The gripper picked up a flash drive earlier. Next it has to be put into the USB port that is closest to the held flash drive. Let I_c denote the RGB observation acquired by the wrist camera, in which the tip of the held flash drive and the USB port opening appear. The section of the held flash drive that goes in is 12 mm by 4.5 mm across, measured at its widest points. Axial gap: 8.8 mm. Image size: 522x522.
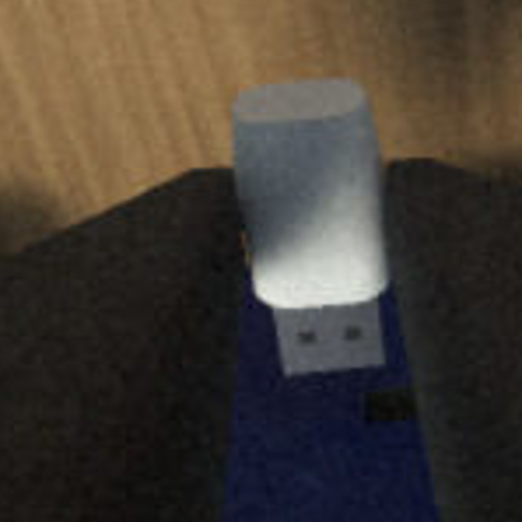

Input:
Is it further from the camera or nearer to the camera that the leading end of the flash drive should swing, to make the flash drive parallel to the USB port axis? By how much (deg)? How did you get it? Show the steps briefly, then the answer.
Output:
Leading end at (334, 358)
30 mm back along its center line: (305, 150)
If it were straight, that would be at (305, 168)
The difference has a component of 18.4 px further from the camera
At about 6.07 px/mm, that's 18.4 / 6.07 = 3.0 mm
Its tail end leans asin(3.0 / 30) = 6° that way, so its leading end points nearer to the camera
So: 6° further
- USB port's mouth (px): (415, 401)
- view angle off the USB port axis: 39°
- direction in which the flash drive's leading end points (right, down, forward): [0.10, 0.90, 0.42]
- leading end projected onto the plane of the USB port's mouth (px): (341, 403)
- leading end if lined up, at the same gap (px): (411, 356)
